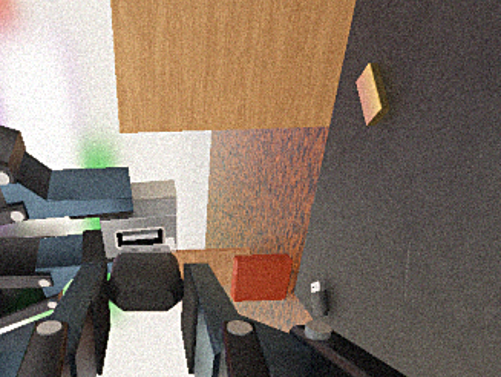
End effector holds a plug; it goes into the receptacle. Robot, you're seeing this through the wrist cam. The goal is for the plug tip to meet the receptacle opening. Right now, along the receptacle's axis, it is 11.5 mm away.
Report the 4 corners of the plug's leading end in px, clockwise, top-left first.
x=121, y=245, x=169, y=245, x=169, y=263, x=122, y=263
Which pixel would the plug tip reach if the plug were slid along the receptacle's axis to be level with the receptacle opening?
x=143, y=235
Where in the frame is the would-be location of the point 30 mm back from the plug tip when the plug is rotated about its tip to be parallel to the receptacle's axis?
x=152, y=317
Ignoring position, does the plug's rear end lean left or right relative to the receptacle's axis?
left
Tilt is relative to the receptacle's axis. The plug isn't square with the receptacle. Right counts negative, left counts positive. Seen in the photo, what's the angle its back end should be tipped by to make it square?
-2°
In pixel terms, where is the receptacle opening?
x=140, y=238
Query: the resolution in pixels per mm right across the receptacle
2.5
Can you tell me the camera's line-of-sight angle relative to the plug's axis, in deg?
20°
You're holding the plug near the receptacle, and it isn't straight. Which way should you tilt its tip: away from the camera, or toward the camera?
toward
